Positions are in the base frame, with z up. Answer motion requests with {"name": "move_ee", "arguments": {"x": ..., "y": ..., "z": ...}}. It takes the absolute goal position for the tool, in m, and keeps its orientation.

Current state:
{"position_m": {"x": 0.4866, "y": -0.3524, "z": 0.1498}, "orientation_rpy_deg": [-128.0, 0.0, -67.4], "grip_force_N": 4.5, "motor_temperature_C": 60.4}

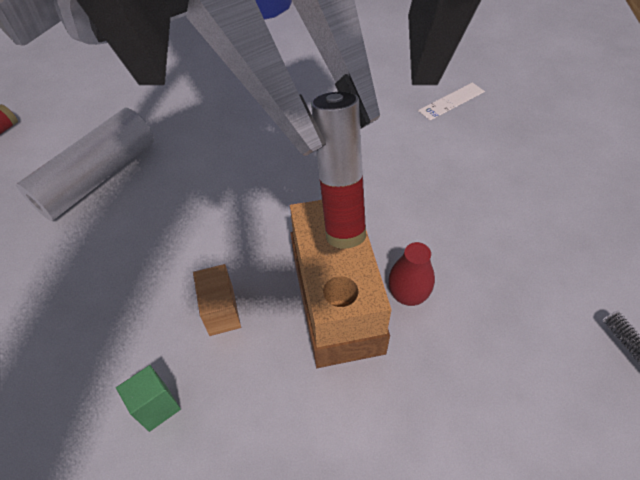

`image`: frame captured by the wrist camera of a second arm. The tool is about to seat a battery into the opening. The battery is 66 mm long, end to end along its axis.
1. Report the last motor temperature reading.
60.4 C
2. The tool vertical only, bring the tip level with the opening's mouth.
{"name": "move_ee", "arguments": {"x": 0.4866, "y": -0.3524, "z": 0.1038}}
